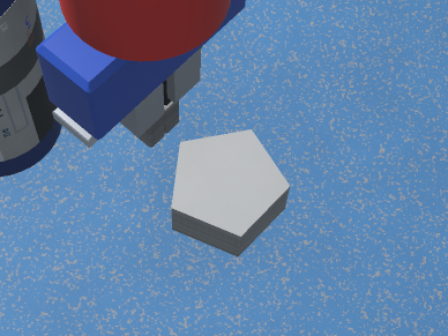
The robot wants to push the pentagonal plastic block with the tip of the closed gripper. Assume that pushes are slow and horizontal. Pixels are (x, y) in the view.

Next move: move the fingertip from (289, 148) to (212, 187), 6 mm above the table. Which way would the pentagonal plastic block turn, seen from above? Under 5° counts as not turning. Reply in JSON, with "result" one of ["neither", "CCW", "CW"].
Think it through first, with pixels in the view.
In the view, it goes mostly left.
The center of mass is at (225, 191). Projected to the push's height, it's at (225, 197).
The push's line passes above the center of mass.
Pushing left, above the center of mass, turns it counterclockwise.
Answer: {"result": "CCW"}
